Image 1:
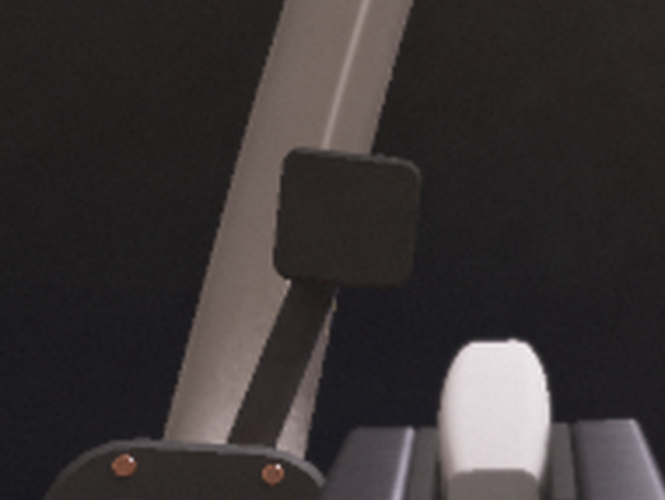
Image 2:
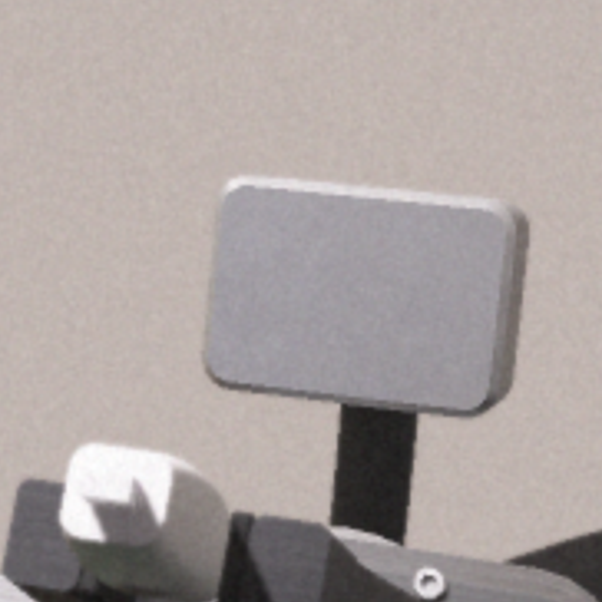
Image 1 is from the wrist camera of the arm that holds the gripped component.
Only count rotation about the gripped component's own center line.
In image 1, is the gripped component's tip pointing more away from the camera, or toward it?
away

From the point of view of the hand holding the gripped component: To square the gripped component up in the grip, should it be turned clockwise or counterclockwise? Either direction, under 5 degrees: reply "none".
none
